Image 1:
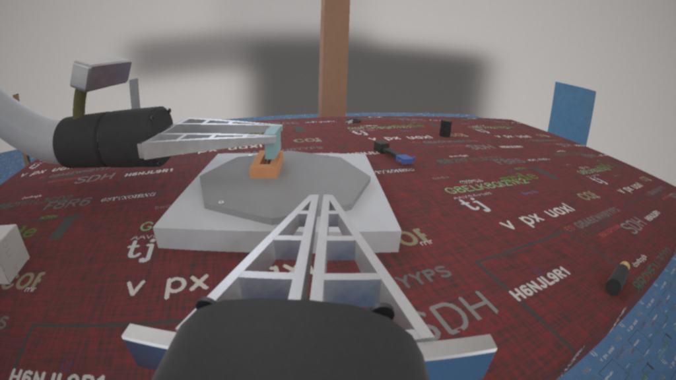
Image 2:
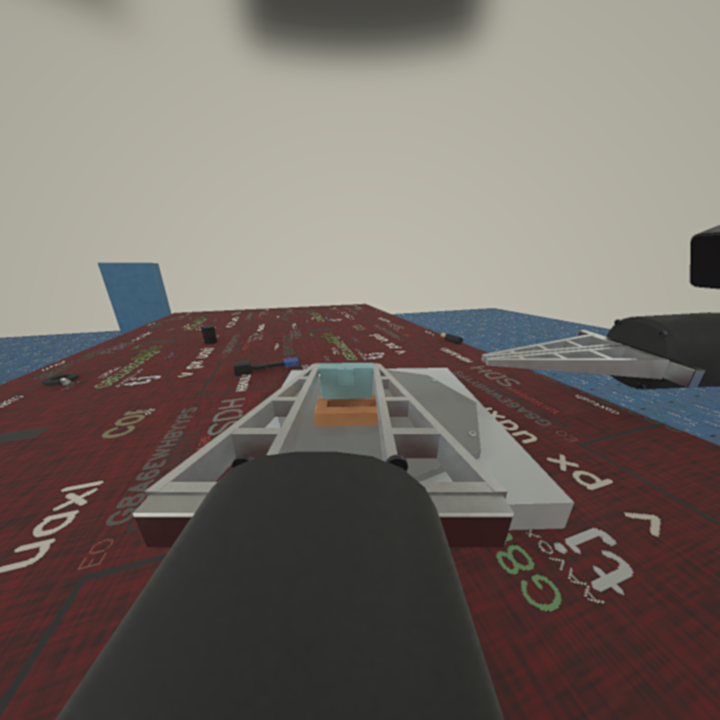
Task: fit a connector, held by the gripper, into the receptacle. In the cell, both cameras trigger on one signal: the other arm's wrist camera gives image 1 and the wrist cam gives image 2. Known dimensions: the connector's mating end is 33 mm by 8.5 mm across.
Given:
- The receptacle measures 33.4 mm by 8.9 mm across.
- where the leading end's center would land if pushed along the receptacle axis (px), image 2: [347, 399]
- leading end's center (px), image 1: [273, 153]
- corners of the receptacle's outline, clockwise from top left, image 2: [327, 400], [377, 399], [378, 406], [326, 407]

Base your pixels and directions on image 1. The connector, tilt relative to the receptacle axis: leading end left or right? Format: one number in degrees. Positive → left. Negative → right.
1
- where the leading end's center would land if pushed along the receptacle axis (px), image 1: [273, 156]

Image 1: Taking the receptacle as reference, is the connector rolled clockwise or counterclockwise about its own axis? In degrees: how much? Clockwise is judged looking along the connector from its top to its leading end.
clockwise, 2 degrees
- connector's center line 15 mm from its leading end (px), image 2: [346, 375]

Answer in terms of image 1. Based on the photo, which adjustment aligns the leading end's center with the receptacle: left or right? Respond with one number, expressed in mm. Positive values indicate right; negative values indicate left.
-5.3

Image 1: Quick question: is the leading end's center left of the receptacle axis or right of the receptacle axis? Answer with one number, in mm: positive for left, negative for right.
-5.3
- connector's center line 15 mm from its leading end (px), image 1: [273, 137]
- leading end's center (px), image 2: [347, 396]
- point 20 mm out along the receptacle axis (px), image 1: [266, 135]
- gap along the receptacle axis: 2.7 mm

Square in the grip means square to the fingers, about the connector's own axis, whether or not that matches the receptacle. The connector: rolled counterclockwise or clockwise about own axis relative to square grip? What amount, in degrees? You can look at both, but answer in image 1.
clockwise, 1 degree

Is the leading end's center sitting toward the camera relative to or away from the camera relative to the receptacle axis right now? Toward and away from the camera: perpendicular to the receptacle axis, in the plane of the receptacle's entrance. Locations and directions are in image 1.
away
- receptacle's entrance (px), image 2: [352, 403]
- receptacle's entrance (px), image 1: [267, 158]
